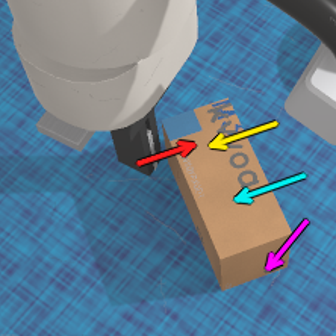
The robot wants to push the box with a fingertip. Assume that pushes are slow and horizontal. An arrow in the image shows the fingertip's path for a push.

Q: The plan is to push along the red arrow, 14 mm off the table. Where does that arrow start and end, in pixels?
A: From (138, 163) to (193, 145)

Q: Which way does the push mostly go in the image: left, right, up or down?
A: right

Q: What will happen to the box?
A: It slides, and turns clockwise by about 25° (seen from above).
